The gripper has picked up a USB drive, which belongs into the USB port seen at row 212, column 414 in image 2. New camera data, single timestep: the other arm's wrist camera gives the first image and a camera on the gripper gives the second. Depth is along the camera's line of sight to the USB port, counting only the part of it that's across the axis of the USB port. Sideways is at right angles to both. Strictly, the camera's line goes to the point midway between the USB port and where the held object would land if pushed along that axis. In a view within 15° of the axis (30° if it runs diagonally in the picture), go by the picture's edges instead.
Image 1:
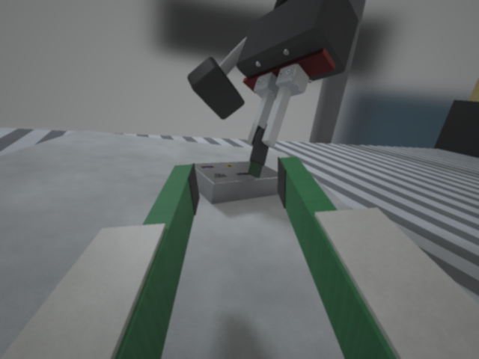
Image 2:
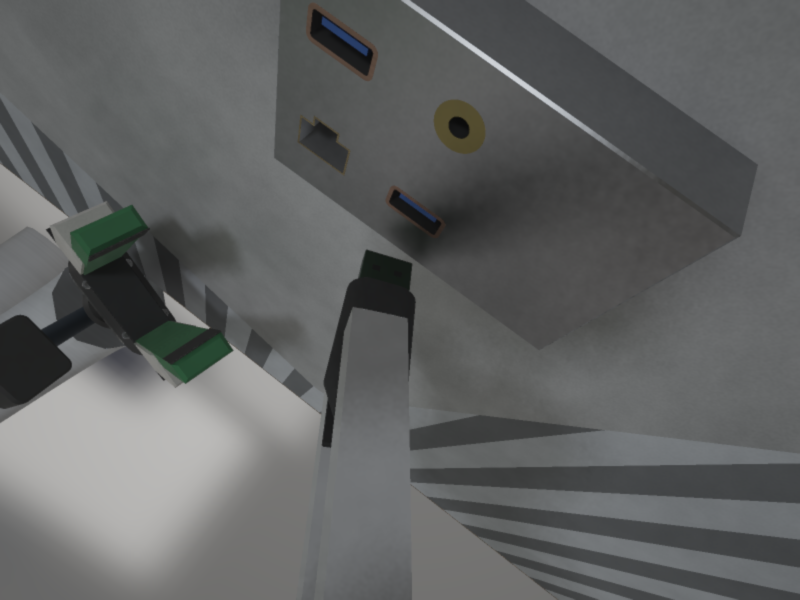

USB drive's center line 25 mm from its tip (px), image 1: [260, 149]
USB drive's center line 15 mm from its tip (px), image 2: [379, 305]
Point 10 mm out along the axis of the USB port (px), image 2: [390, 241]

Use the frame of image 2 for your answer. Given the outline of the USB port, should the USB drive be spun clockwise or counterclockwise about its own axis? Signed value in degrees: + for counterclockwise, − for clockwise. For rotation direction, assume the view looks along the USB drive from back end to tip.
-5

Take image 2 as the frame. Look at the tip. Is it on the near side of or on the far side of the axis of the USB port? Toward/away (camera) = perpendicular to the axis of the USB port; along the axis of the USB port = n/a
Far side

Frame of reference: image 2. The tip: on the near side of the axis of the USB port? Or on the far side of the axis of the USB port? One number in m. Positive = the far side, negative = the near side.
+0.0164
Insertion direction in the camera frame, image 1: [-0.13, 0.93, 0.34]
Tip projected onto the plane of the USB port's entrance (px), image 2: [396, 251]
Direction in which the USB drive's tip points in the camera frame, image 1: [-0.25, 0.96, -0.14]
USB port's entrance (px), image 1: [242, 174]
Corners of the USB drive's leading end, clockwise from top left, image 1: [247, 173], [250, 174], [259, 177], [256, 177]

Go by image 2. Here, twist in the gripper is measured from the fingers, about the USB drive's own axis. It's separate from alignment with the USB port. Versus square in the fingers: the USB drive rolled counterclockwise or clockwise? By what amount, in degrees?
0 degrees
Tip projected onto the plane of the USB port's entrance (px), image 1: [252, 180]

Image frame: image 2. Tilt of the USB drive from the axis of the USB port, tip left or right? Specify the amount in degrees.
Left, 18 degrees

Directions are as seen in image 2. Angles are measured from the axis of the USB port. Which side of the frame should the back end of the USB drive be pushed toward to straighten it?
Left
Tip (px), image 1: [253, 175]
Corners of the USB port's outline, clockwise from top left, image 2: [394, 188], [442, 222], [434, 235], [388, 202]
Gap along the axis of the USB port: 0.0042 m

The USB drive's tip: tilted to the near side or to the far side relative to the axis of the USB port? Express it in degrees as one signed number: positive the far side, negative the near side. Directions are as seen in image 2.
+22

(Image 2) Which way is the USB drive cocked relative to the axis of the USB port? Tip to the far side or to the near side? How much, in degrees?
Far side, 22 degrees
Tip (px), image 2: [387, 262]
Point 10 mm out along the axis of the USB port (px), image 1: [244, 164]
